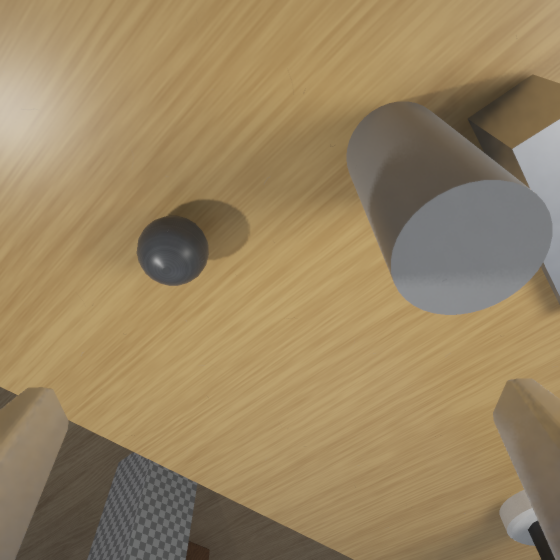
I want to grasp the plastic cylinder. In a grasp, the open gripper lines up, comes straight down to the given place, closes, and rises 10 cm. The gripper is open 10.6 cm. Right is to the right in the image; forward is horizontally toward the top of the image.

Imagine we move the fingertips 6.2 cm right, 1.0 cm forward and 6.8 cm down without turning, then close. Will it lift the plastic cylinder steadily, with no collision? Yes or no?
Yes

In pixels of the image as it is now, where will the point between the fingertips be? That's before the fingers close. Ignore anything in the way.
(449, 231)

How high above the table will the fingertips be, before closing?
7.9 cm

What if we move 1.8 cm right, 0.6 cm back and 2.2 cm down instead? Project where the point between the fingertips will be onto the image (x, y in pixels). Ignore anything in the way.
(340, 353)

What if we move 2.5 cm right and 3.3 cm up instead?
(424, 552)

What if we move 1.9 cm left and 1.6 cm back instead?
(206, 441)

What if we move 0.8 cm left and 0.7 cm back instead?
(248, 420)

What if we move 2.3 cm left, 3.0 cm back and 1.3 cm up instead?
(190, 519)

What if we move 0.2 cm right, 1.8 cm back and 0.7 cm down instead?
(286, 423)
